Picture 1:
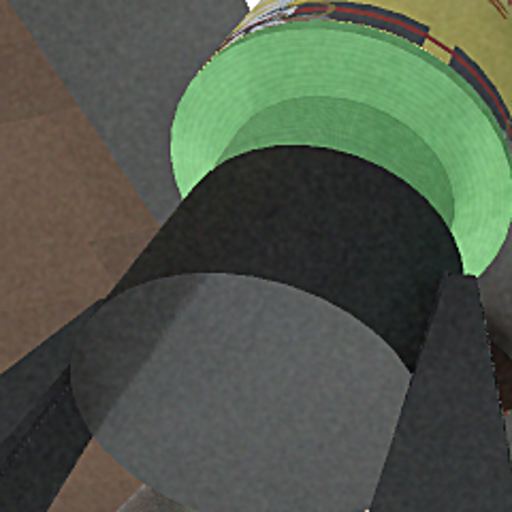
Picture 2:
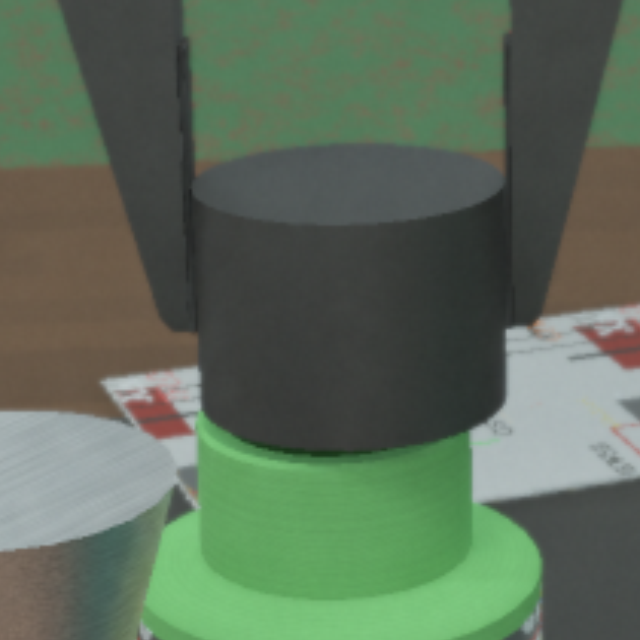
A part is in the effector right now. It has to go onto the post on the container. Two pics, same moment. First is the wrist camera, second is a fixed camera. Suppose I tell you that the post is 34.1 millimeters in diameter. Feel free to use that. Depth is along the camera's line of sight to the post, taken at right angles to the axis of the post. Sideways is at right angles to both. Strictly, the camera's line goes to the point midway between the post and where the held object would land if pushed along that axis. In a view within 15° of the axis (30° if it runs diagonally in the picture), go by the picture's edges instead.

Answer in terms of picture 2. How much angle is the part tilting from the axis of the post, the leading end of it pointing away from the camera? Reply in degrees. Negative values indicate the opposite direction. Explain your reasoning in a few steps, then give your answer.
Leading end at (353, 399)
20 mm back along its center line: (349, 244)
If it were straight, that would be at (350, 245)
The difference has a component of 2.1 px further from the camera
At about 2.62 px/mm, that's 2.1 / 2.62 = 0.8 mm
Its tail end leans asin(0.8 / 20) = 2° that way, so its leading end points nearer to the camera
So: -2
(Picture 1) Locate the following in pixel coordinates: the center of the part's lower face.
(323, 268)
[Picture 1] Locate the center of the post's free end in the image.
(309, 266)
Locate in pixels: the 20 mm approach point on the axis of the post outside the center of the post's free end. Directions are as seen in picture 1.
(263, 366)
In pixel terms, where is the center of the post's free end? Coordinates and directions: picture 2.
(333, 413)
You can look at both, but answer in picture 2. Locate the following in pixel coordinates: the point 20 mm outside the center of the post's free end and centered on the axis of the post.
(329, 259)
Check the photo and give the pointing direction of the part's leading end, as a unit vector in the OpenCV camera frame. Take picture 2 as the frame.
[0.02, 0.96, 0.29]
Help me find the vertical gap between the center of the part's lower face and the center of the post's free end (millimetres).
1.6 mm
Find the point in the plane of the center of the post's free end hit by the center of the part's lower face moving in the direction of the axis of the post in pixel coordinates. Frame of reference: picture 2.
(354, 411)
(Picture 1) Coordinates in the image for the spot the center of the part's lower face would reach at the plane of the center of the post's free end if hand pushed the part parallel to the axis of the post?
(326, 261)
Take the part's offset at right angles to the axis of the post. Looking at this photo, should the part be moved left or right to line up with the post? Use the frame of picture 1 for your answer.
It should be moved left.
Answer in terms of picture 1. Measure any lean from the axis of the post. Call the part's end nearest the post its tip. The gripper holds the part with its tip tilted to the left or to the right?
The tip is tilted to the right.
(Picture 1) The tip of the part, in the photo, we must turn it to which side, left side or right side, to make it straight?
left
